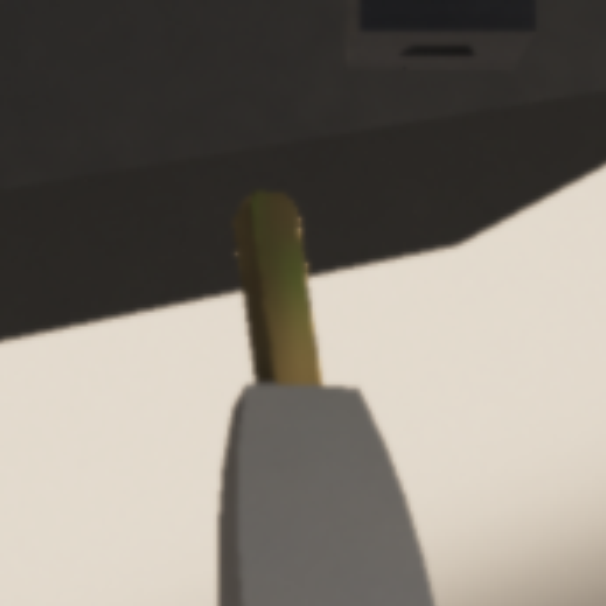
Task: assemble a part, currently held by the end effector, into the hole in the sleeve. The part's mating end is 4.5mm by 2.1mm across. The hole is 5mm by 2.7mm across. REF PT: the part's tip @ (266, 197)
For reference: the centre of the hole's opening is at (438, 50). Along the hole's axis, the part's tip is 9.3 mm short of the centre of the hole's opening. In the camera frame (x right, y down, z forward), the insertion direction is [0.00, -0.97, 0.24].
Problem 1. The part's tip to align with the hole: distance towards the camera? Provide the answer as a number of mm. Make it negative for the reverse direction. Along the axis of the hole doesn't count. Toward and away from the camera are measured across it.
1

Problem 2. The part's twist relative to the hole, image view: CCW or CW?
CW

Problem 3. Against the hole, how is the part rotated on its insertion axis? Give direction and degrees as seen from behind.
Clockwise 13°
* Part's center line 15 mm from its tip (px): (295, 404)
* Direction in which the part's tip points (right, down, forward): [-0.08, -0.84, 0.54]

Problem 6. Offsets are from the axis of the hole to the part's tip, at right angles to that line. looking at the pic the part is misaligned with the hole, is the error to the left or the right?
to the left

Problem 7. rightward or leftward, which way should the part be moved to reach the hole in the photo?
rightward
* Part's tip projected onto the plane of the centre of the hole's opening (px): (264, 60)

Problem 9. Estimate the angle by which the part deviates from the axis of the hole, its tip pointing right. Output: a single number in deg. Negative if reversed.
-7
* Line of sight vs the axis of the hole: 74 degrees

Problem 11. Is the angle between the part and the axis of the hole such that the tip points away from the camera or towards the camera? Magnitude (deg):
18 degrees away

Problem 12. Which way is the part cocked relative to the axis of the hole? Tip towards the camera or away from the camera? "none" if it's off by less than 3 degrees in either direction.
Away
